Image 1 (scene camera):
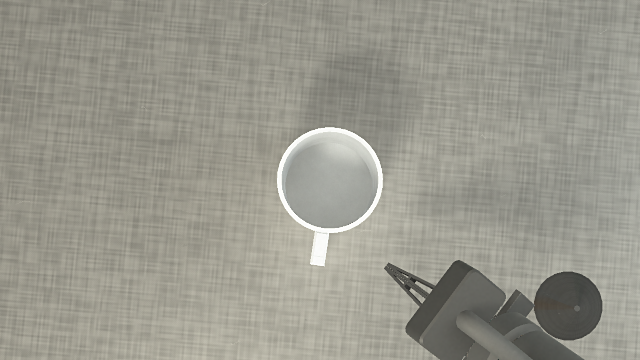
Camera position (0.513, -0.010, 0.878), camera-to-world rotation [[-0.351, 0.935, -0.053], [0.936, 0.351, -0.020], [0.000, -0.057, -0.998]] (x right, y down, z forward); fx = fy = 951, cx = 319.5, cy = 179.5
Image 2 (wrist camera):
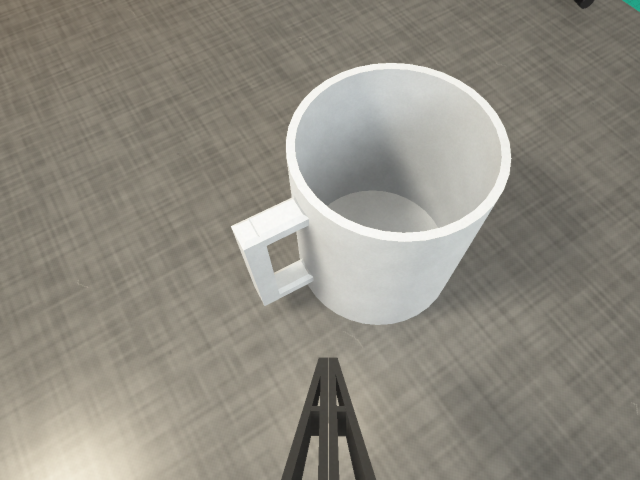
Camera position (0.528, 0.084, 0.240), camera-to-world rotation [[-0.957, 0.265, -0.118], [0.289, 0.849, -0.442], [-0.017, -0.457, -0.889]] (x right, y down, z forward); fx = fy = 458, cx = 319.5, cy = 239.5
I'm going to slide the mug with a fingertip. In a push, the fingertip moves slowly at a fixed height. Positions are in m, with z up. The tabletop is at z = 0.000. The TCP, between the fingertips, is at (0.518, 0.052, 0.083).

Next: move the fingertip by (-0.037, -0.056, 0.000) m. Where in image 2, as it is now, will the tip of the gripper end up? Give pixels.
(373, 201)

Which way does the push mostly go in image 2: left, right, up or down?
up

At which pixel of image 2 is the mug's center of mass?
(371, 220)

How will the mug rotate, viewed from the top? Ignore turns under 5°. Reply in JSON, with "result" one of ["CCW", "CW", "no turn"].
{"result": "no turn"}
